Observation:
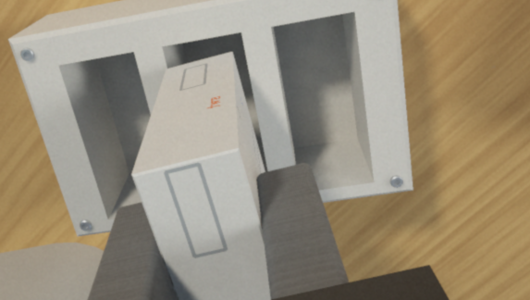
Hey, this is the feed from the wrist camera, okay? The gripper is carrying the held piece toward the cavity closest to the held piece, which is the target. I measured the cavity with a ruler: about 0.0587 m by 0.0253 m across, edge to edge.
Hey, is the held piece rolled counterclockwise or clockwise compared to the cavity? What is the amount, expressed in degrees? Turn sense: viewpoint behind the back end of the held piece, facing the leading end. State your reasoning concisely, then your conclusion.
Across its leading end, its midline runs from (192, 146) to (252, 130)
Matched to the cavity, that would run from (191, 144) to (253, 132)
So it's rolled about 4° counterclockwise
Answer: Counterclockwise, 4 degrees

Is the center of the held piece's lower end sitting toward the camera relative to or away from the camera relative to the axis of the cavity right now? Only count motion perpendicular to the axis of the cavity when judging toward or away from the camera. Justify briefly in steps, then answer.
Leading end at (222, 138), cavity at (220, 125)
Gap along the axis ≈ 2.4 mm
Pushed straight in, it lands at (222, 135)
Its miss has a component of 9.5 px away from the camera
Scale that way ≈ 2.77 px/mm
Offset = 9.5 / 2.77 = 3.4 mm
Answer: Away

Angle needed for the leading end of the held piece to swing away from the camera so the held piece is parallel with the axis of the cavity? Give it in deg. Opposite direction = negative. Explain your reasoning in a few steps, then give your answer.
If it were straight, the held piece would be seen about 25° from end-on
It's seen about 23° from end-on
Its back end leans 25 - 23 = 2° toward the camera, so its leading end points away from the camera
Answer: -2

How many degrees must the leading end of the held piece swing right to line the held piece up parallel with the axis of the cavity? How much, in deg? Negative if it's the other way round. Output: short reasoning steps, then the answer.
Leading end at (222, 138)
50 mm back along its center line: (222, 219)
If it were straight, that would be at (209, 223)
The difference has a component of 12.1 px right
At about 4.09 px/mm, that's 12.1 / 4.09 = 3.0 mm
Its back end leans asin(3.0 / 50) = 3° that way, so its leading end points left
Answer: 3
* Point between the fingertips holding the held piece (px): (222, 221)
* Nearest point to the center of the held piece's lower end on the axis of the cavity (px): (219, 128)
